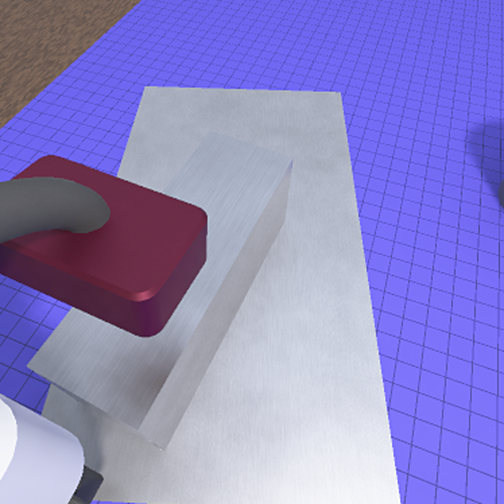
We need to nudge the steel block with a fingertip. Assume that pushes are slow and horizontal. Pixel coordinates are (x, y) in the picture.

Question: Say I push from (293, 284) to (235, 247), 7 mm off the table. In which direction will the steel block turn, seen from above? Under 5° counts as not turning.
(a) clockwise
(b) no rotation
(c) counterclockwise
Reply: c
